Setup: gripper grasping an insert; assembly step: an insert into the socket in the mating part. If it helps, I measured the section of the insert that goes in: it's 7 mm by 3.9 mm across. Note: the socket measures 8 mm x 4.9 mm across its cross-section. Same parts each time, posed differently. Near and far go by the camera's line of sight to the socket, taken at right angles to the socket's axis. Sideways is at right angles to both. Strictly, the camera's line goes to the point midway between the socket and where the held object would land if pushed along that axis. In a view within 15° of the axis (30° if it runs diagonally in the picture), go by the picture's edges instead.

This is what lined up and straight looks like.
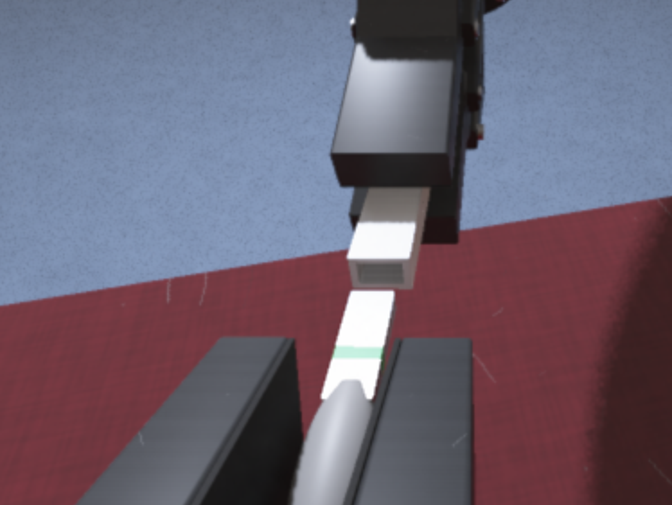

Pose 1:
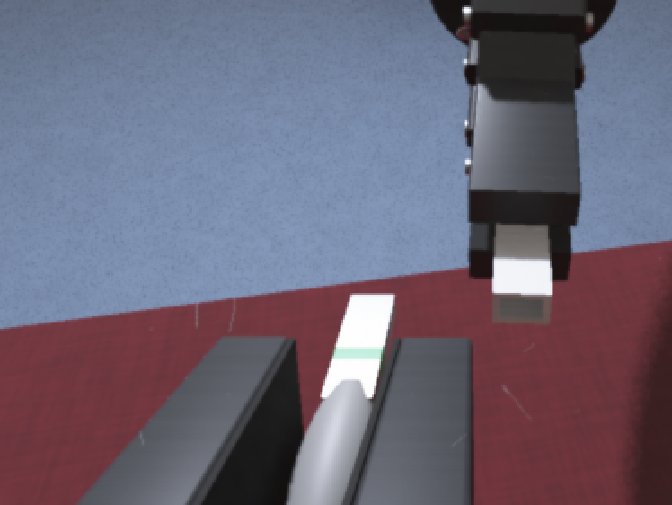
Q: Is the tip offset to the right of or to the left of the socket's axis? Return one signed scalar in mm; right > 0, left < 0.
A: -25.6

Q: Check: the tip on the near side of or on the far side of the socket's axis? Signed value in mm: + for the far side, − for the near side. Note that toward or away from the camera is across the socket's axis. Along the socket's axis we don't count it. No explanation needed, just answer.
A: -4.2

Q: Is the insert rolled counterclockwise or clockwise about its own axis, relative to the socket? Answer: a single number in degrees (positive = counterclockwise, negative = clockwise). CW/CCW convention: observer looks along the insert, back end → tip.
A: 3

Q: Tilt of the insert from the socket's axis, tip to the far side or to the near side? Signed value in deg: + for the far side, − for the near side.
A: 0

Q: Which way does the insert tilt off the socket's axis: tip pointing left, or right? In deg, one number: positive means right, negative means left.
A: 0
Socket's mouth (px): [521, 308]

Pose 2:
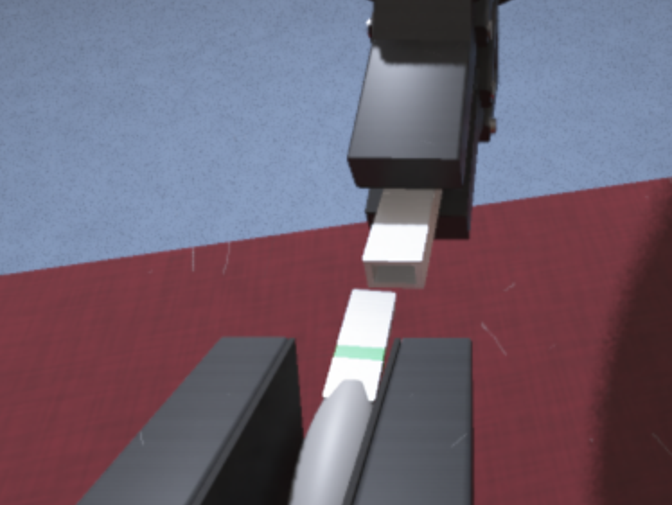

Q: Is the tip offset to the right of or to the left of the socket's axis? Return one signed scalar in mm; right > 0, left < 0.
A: -2.2

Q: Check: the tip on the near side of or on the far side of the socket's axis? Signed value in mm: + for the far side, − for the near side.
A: -5.0

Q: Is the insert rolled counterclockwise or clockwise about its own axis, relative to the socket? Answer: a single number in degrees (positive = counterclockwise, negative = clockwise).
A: -6

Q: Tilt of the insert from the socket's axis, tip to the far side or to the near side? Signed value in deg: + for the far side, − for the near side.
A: 3

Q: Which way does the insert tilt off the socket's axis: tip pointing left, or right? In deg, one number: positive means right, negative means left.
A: -1
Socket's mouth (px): [394, 274]

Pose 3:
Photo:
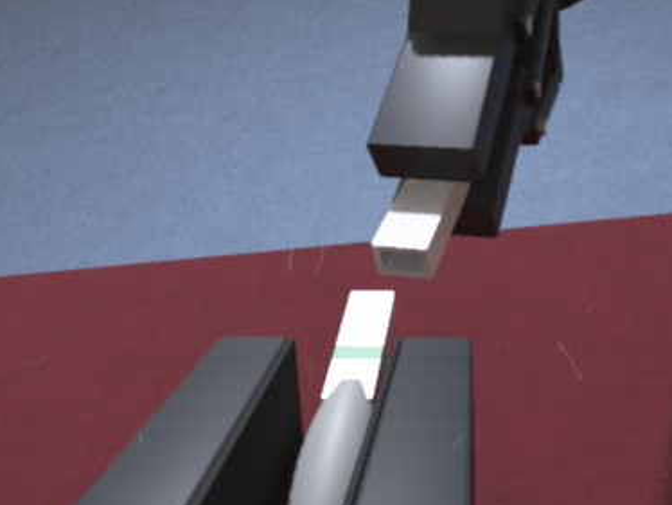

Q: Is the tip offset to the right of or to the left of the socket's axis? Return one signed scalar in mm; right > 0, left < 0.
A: -1.6

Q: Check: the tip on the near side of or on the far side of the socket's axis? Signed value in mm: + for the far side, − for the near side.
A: -1.5

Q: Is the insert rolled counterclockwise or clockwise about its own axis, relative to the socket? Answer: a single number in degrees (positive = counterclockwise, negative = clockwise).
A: -5

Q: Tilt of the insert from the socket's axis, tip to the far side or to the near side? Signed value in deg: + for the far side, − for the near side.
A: 6

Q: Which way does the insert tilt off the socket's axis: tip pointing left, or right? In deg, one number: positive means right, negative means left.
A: -10
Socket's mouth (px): [402, 261]

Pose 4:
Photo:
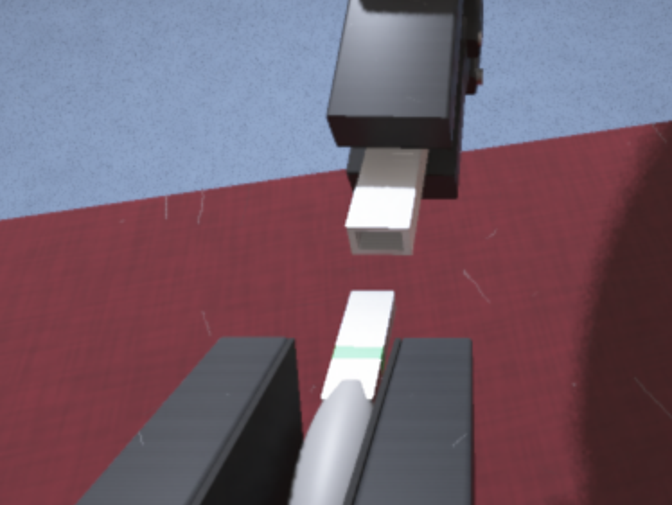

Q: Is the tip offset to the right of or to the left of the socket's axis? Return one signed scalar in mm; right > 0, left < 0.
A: 1.1

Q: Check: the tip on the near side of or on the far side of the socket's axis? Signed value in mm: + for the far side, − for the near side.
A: 4.7

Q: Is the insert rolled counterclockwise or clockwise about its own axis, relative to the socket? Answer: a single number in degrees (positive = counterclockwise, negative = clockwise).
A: 1

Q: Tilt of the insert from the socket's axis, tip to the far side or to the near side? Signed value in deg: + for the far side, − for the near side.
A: 8

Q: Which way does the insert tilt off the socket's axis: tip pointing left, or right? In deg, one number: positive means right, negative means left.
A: 2
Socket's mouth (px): [379, 240]

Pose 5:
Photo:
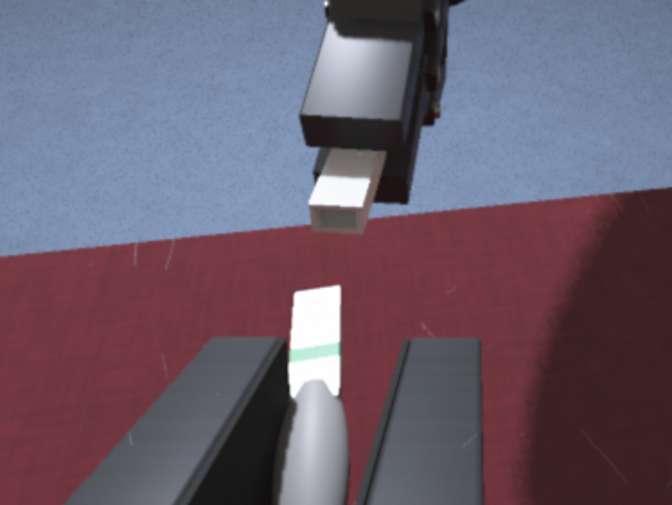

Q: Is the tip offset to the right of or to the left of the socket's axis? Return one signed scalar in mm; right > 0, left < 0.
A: 1.6

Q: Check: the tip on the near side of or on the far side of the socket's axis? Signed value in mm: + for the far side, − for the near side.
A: -6.7

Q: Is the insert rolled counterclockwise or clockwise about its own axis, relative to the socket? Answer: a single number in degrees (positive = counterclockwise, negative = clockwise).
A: 4

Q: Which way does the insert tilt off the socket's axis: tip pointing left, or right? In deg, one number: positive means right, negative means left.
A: -12
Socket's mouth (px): [336, 219]
